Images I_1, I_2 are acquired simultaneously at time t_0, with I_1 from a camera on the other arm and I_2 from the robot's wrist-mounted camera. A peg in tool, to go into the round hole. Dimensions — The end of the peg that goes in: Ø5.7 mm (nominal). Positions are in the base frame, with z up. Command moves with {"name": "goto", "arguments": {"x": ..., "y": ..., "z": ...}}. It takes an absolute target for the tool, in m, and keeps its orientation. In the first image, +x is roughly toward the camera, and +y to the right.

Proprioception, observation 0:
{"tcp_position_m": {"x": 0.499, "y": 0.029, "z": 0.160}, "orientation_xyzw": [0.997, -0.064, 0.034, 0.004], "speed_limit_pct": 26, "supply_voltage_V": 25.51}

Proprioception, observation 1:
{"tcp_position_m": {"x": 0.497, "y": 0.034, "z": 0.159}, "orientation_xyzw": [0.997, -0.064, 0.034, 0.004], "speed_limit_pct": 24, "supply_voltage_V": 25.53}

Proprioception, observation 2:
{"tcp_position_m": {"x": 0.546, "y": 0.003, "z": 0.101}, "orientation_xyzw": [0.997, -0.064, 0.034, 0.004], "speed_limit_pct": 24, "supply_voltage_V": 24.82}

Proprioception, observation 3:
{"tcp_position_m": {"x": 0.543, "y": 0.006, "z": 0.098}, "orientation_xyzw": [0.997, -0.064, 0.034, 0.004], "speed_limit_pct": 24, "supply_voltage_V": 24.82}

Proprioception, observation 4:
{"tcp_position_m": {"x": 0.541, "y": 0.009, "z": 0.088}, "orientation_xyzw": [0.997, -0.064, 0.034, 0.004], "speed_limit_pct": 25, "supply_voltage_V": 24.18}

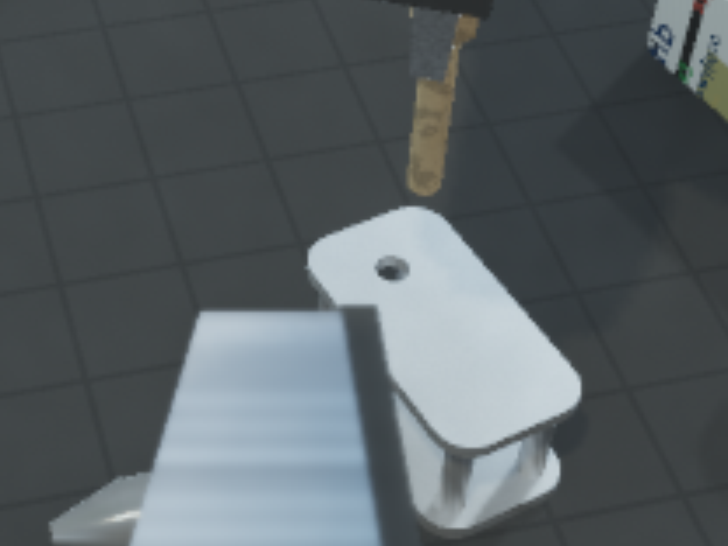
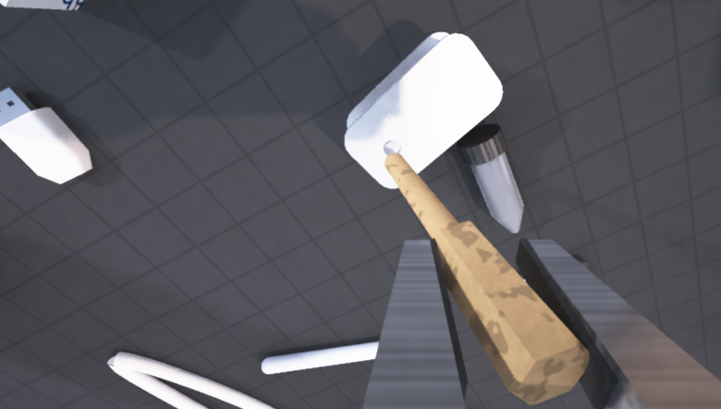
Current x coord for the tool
0.541
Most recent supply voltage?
24.18 V
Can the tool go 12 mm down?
{"name": "goto", "arguments": {"x": 0.541, "y": 0.009, "z": 0.076}}
